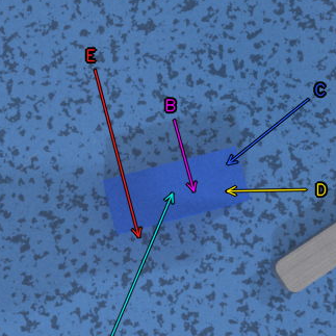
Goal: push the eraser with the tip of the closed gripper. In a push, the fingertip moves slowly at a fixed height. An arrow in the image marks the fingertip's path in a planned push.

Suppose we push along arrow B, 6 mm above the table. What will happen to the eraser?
It slides, and turns clockwise by about 25° (seen from above).
